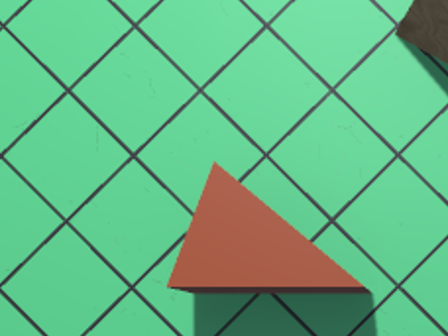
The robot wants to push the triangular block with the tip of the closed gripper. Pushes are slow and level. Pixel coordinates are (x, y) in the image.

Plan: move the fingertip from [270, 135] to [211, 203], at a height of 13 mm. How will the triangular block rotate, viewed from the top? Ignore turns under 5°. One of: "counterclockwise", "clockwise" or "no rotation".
counterclockwise
